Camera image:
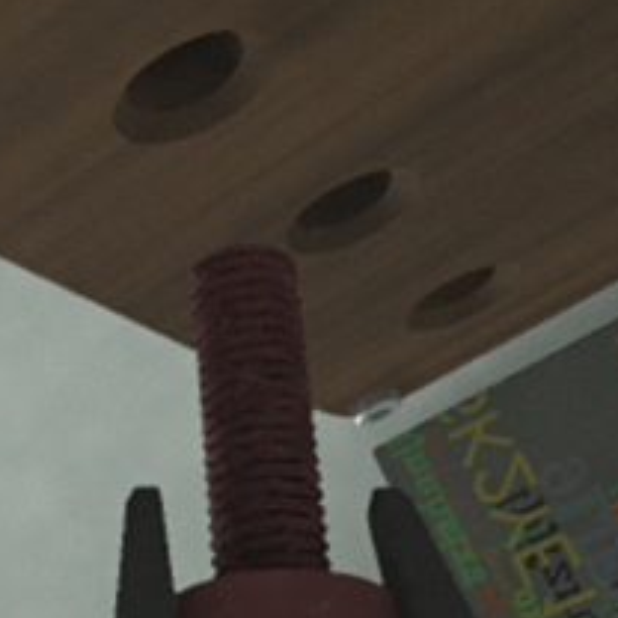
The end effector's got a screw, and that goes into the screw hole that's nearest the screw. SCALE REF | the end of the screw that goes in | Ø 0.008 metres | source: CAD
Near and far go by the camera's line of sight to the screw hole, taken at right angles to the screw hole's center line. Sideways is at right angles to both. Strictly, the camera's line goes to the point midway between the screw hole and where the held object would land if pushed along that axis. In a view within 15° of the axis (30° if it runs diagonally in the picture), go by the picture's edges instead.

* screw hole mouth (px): (193, 89)
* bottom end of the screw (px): (242, 271)
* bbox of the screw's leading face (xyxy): [190, 242, 296, 297]
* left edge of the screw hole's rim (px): (136, 118)
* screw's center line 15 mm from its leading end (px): (260, 453)
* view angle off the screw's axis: 58°
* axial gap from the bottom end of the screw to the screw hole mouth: 10.7 mm
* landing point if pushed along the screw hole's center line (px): (188, 158)
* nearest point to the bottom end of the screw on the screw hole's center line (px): (252, 207)

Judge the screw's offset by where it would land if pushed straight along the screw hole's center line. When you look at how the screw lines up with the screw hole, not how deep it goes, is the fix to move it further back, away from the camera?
No

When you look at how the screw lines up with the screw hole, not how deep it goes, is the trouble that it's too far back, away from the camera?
Yes

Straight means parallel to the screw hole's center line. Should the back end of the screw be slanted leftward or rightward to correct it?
It should be slanted rightward.

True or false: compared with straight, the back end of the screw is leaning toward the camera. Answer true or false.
true

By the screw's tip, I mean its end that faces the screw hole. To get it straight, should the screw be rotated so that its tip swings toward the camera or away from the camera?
Toward the camera
